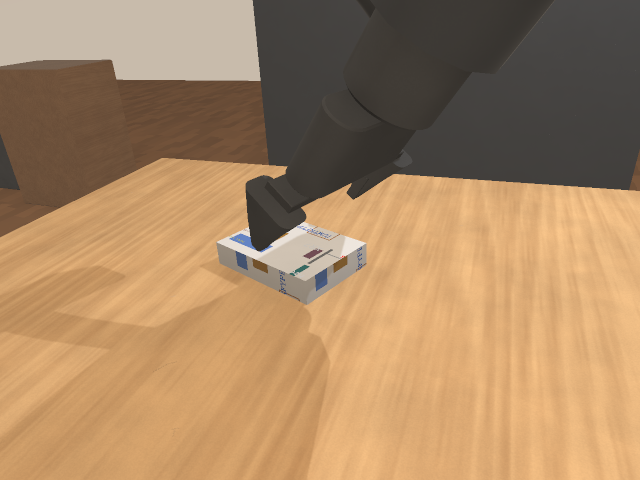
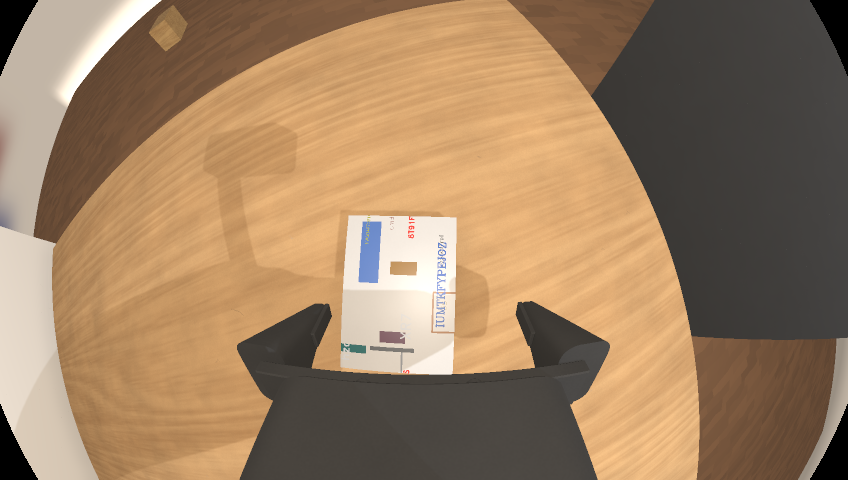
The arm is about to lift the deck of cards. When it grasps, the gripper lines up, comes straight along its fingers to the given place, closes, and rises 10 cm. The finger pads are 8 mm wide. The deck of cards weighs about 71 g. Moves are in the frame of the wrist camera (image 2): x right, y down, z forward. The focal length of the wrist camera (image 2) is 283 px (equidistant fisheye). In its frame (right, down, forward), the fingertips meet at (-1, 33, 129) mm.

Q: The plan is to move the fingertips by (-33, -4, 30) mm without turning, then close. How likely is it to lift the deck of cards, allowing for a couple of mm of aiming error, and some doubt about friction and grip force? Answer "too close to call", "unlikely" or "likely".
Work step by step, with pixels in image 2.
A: Open fingertips: (296, 289) and (444, 290)
Their height above the table: 5 mm
Way in: a finger hits the deck of cards at (448, 313).
Answer: unlikely

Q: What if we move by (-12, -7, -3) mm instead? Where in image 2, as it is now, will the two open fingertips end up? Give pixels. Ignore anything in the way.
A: (306, 295) and (494, 295)

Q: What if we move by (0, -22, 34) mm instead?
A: (347, 260) and (499, 258)
